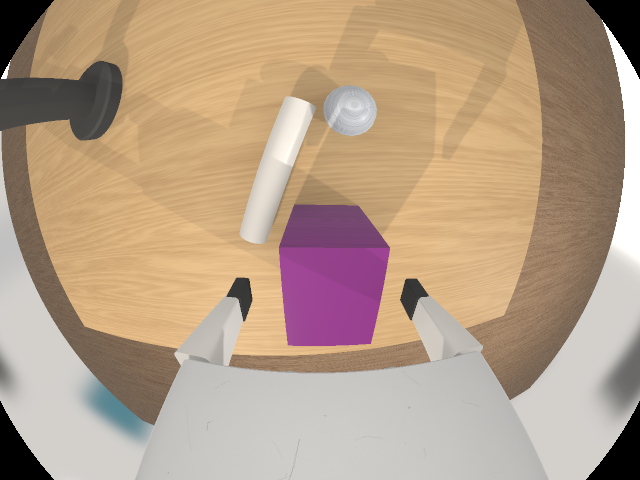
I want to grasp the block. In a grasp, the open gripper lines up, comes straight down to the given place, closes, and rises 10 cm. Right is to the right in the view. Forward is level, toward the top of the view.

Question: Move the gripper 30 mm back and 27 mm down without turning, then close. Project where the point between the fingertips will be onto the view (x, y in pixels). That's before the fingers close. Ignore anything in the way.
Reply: [325, 301]

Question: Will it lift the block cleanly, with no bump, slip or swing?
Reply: Yes.
